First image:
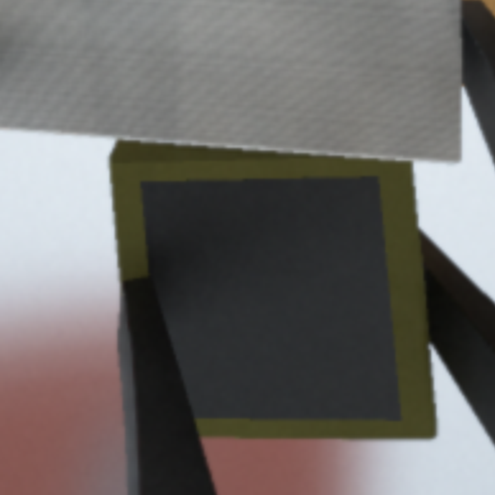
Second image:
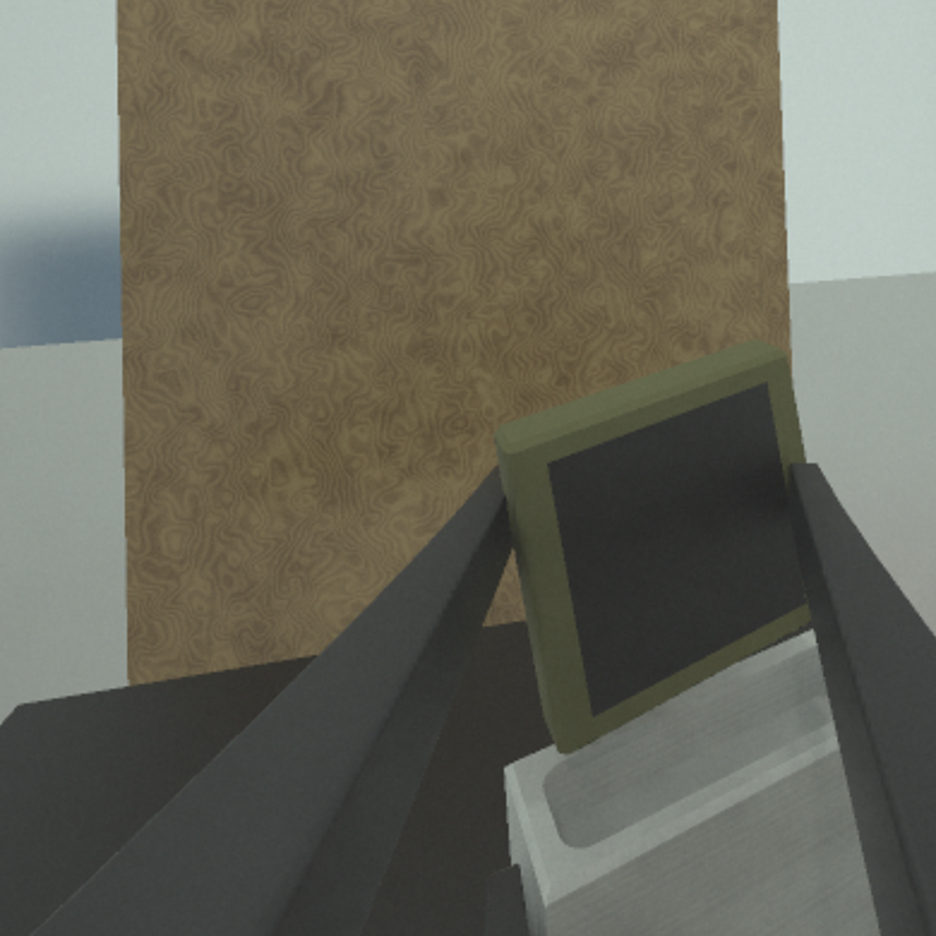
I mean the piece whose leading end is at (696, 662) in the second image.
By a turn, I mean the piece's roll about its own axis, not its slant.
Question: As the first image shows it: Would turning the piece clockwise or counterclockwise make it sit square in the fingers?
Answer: counterclockwise

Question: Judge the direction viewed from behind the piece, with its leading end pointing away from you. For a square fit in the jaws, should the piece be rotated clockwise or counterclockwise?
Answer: clockwise

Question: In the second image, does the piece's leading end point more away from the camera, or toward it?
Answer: away

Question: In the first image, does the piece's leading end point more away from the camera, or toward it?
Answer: toward

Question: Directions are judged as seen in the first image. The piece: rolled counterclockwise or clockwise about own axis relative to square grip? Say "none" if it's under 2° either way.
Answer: clockwise

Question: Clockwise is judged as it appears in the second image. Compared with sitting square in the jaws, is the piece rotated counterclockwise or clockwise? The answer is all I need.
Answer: counterclockwise
